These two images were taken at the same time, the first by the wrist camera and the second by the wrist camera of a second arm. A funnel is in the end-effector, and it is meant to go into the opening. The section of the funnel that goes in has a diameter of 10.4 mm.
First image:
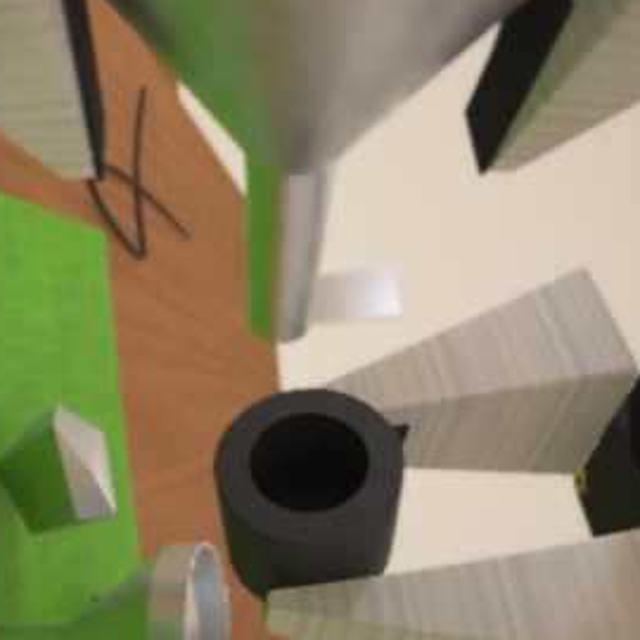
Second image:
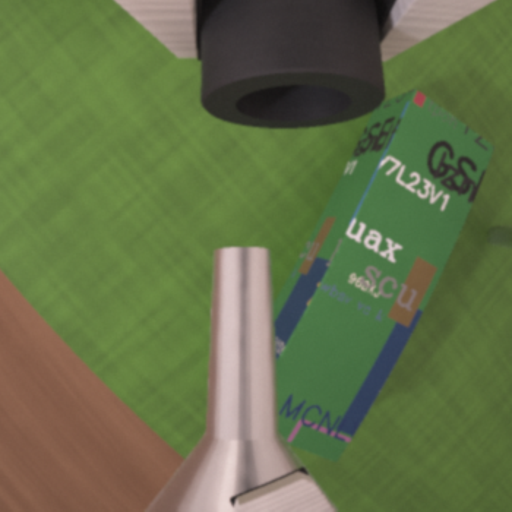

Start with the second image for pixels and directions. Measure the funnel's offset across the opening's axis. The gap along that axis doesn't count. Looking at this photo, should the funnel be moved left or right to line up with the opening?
It should be moved right.
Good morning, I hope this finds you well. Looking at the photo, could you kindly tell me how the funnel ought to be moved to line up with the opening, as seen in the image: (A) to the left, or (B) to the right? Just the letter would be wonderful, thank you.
B
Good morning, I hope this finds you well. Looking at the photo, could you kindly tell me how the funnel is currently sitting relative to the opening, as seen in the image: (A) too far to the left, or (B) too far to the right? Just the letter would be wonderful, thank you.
A
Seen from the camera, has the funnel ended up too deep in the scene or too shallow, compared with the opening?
Too deep
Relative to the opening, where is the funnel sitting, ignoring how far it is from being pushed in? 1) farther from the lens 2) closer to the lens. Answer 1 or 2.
1
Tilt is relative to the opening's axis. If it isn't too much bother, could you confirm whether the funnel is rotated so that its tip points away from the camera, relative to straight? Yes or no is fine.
Yes
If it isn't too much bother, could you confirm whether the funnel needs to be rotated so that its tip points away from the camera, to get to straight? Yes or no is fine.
No
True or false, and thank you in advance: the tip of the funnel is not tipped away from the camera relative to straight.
False
